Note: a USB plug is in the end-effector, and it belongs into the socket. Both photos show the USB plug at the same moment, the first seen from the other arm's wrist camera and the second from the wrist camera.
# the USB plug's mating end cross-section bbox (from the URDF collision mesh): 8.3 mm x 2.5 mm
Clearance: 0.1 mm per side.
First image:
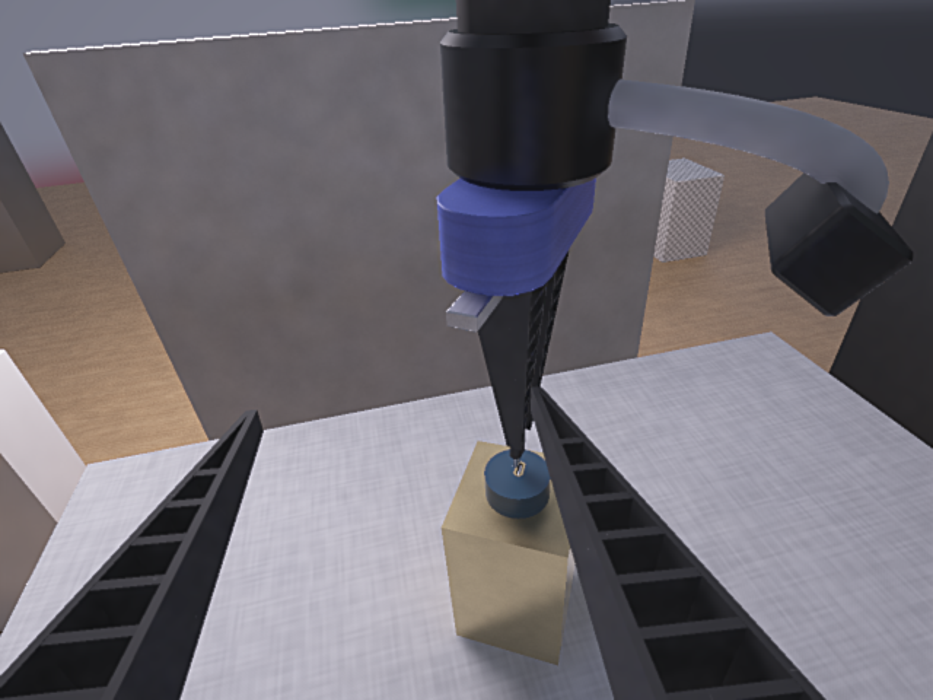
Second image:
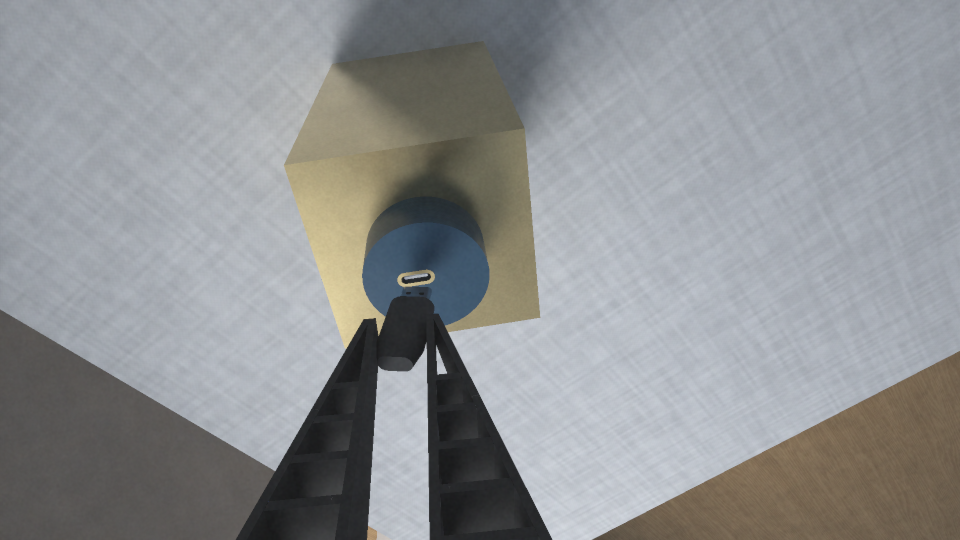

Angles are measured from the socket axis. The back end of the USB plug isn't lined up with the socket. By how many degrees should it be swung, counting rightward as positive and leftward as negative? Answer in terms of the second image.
+10.9°

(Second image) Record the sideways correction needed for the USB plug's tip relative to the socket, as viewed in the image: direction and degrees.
Left, 10.9°

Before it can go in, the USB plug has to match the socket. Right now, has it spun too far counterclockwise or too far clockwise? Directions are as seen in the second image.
clockwise

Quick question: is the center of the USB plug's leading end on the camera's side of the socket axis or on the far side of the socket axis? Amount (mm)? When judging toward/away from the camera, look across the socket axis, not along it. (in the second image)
far side, 1.5 mm

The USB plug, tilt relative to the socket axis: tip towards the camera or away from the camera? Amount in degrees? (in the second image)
towards, 2.8°

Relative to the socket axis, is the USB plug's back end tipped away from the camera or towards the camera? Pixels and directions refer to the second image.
away
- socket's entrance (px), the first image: (519, 468)
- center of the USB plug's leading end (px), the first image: (516, 464)
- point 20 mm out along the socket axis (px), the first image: (519, 442)
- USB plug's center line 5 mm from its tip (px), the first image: (517, 456)
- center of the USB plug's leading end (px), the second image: (417, 289)
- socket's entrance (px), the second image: (416, 278)
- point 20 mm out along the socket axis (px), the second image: (416, 321)
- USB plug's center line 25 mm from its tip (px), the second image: (398, 351)
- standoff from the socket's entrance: 3.5 mm
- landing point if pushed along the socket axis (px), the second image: (417, 282)
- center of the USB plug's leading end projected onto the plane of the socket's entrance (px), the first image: (516, 468)

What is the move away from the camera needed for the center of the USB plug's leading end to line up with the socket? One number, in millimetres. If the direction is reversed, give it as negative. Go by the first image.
-0.2
